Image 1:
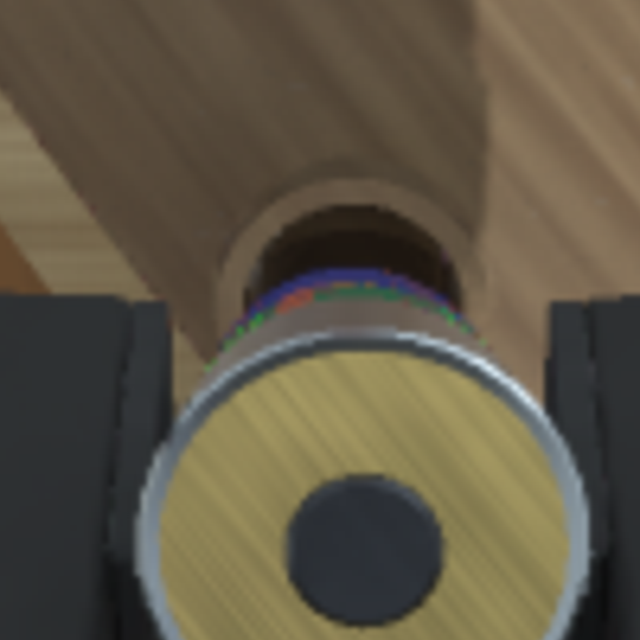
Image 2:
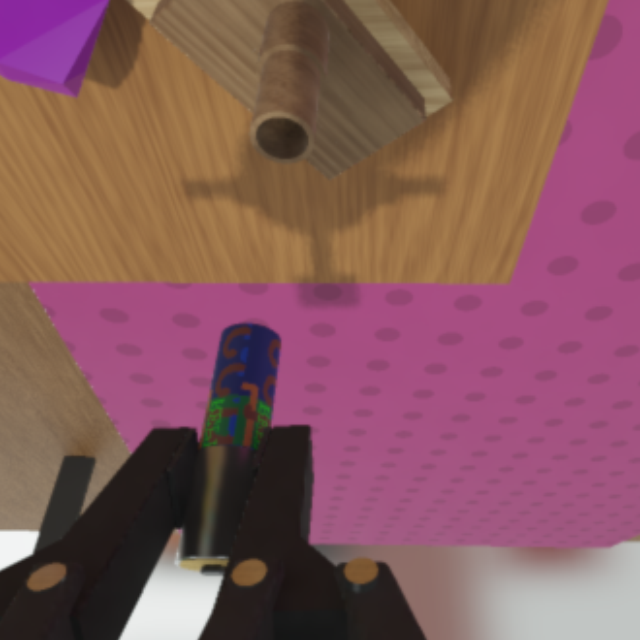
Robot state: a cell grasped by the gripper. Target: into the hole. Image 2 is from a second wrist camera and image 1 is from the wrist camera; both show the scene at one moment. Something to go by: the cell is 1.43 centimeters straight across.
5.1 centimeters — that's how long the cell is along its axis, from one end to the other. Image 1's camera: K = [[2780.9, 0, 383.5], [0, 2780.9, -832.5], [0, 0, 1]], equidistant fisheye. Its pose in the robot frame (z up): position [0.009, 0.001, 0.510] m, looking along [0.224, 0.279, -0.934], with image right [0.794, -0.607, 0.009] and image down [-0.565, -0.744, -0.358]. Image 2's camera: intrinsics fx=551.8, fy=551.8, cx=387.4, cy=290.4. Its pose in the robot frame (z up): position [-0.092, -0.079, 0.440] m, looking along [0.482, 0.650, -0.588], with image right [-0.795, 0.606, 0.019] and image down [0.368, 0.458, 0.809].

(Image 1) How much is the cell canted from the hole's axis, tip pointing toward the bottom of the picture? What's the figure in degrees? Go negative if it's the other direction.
-1

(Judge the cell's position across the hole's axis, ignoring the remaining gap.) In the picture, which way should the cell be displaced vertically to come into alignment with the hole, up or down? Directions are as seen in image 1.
Up

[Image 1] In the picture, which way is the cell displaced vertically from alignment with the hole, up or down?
Down
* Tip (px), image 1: [352, 409]
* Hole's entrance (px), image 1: [353, 312]
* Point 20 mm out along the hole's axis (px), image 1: [353, 325]
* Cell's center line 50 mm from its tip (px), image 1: [363, 548]
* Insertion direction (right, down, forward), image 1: [-0.01, 0.36, 0.93]
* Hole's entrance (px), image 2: [282, 138]
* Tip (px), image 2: [251, 338]
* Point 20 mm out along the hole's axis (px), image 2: [276, 181]
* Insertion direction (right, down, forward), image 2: [-0.02, -0.81, 0.59]
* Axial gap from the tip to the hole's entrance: 75.9 mm
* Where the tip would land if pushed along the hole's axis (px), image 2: [281, 135]
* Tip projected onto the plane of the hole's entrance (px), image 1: [354, 330]
